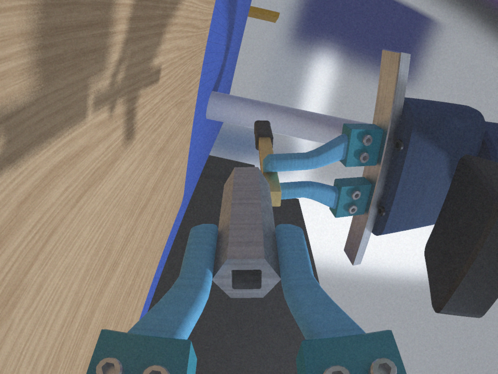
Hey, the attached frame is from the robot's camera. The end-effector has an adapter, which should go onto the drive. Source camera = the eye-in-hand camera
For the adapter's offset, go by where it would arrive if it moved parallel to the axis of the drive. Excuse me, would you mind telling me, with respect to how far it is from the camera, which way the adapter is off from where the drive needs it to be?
Too near the camera
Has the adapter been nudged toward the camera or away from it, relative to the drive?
Toward it
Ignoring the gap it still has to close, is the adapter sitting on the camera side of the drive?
Yes
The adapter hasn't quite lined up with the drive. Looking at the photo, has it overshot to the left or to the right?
It has overshot to the left.
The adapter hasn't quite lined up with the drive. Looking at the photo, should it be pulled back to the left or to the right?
It should be pulled back to the right.
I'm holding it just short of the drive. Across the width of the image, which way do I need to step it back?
To the right.
